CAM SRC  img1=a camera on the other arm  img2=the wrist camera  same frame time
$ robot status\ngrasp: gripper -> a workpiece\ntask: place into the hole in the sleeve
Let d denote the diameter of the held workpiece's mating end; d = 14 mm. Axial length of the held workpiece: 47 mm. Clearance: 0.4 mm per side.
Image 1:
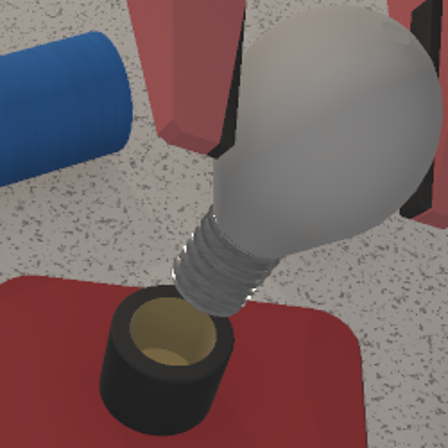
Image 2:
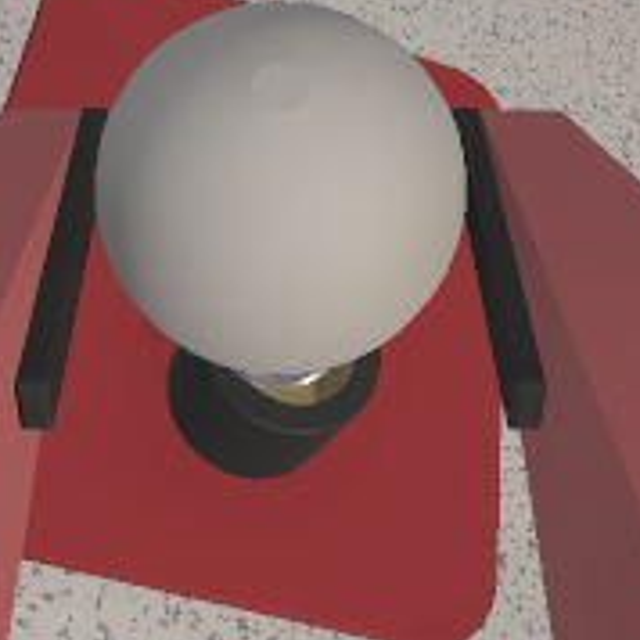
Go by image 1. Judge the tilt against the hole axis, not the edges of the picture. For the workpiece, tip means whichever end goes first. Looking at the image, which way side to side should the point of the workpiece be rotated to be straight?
Right
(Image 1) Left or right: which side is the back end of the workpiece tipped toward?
Right
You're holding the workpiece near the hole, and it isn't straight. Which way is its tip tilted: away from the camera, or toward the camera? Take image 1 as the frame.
toward
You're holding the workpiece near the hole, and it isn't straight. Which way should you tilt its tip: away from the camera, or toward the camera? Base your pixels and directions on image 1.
away
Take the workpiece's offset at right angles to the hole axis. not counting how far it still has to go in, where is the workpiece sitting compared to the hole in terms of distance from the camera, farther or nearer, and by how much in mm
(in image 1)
farther, 3.9 mm
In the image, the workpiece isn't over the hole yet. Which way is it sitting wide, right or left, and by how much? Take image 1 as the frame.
Right, 3.1 mm
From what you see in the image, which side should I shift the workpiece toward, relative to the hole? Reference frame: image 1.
The left
